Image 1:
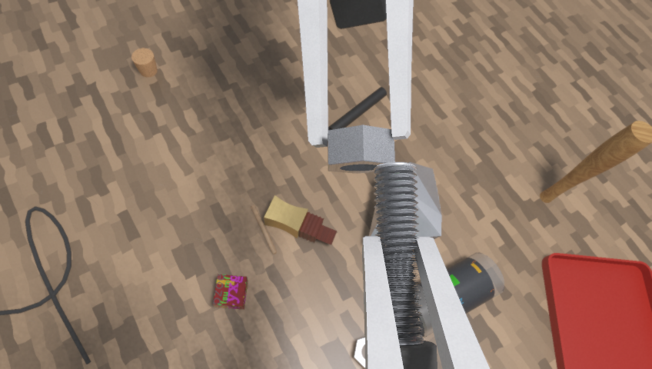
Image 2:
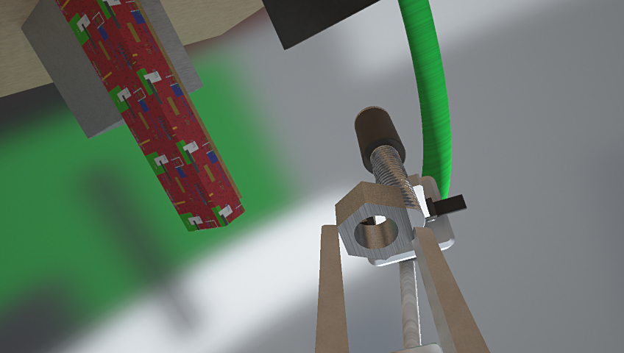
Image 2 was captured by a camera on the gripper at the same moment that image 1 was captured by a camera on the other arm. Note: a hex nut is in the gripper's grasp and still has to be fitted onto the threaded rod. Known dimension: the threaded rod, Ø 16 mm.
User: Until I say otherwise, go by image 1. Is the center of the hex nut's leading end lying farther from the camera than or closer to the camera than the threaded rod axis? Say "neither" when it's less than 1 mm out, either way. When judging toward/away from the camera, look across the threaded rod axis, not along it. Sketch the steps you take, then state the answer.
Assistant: Image 1: leading end at (360,167), threaded rod at (394,167)
Image 2: leading end at (371,209), threaded rod at (406,223)
Let g be the gap along the axis, d the offset away from image 1's camera, and s the offset to the right in image 1
s ≈ -13.3 mm
In image 1 it looks 0.3 mm out along the axis: 0.97 g - 0.25 d - 0.01 s = 0.3
In image 2 it looks -9.0 mm out along the axis: 0.61 g - 0.78 d + 0.13 s = -9.0
Solving: g = 3.2 mm, d = 11.8 mm
Answer: Farther
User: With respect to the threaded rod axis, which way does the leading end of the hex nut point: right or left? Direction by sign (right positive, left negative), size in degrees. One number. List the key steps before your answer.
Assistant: Leading end at (360,167)
10 mm back along its center line: (359,143)
If it were straight, that would be at (359,144)
The difference has a component of 0.3 px left
At about 2.47 px/mm, that's 0.3 / 2.47 = 0.1 mm
Its rear end leans asin(0.1 / 10) = 1° that way, so its leading end points right
Answer: +1
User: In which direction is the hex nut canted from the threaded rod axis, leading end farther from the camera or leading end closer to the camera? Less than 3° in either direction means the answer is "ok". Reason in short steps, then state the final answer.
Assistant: Leading end at (360,167)
10 mm back along its center line: (359,143)
If it were straight, that would be at (359,144)
The difference has a component of 0.7 px closer to the camera
At about 0.77 px/mm, that's 0.7 / 0.77 = 0.9 mm
Its rear end leans asin(0.9 / 10) = 5° that way, so its leading end points farther from the camera
Answer: Farther
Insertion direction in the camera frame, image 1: [-0.01, 0.98, -0.22]
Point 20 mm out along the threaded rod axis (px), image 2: (417,254)
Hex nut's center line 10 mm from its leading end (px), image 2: (374,226)
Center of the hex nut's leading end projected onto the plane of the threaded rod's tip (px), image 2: (370,205)
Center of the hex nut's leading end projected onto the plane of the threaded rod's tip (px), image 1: (360,175)
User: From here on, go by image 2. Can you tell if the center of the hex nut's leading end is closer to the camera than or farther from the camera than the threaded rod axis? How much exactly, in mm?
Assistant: Closer, 13.1 mm
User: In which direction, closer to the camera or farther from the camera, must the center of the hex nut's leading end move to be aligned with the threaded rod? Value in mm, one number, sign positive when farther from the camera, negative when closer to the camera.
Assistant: +13.1
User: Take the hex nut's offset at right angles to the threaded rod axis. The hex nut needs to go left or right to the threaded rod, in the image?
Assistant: Right
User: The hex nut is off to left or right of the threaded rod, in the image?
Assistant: Left
